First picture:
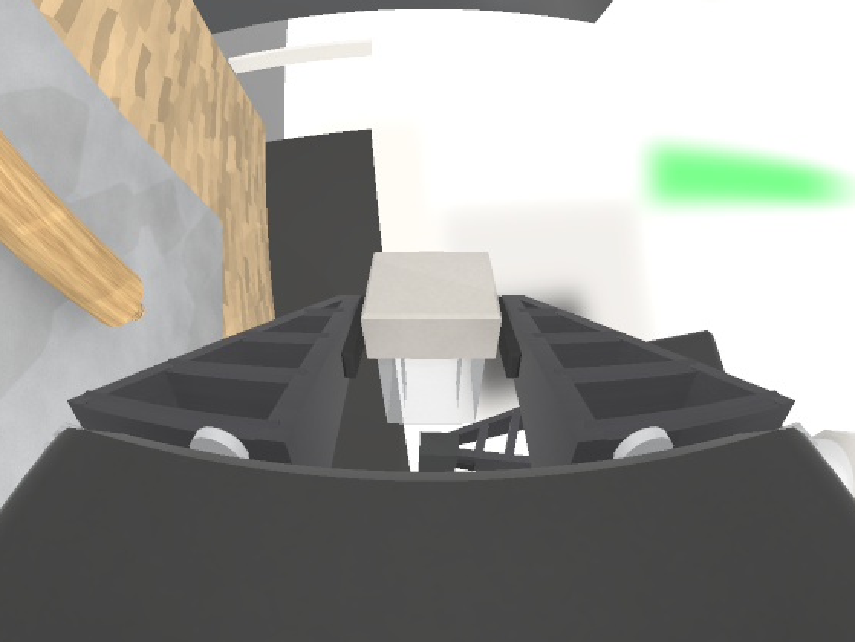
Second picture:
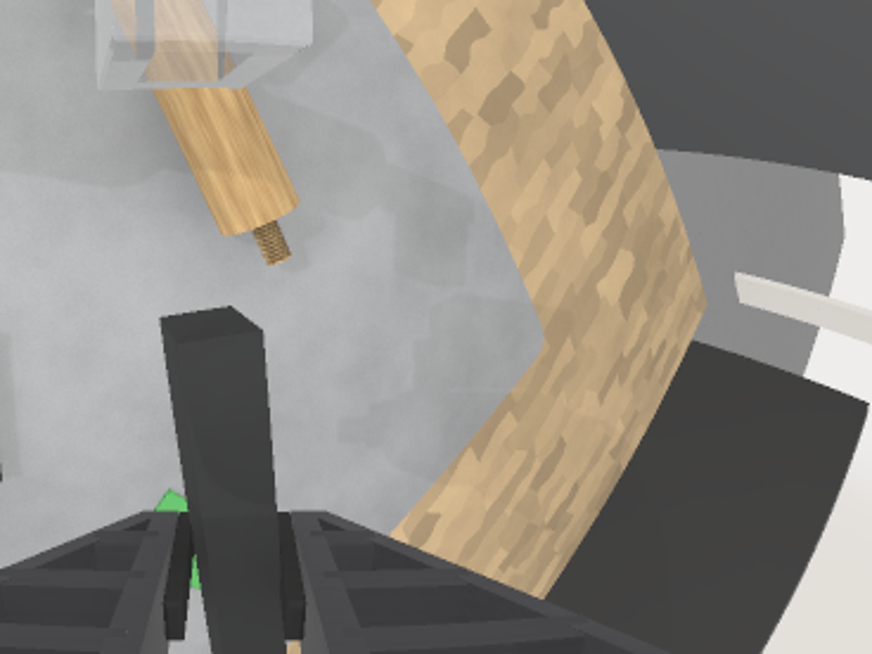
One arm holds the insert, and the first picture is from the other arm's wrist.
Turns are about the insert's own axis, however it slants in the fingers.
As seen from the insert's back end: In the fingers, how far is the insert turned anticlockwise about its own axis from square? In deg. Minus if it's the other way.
-15
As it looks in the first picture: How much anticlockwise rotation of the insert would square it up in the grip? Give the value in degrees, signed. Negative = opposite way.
-15
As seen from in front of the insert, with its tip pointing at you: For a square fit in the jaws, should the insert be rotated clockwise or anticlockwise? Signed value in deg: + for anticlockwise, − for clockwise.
-15
